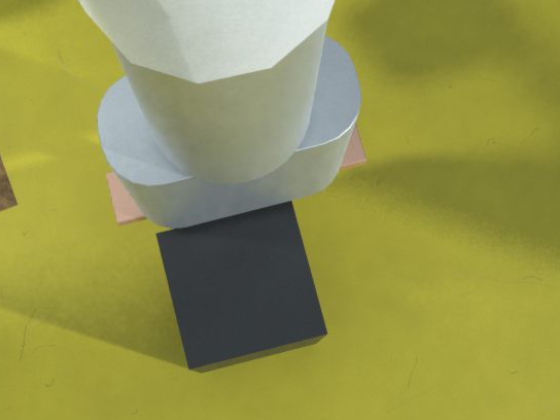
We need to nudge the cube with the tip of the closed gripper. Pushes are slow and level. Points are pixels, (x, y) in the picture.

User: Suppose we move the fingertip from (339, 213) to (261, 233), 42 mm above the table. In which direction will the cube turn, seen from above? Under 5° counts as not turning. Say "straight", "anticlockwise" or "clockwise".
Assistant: anticlockwise
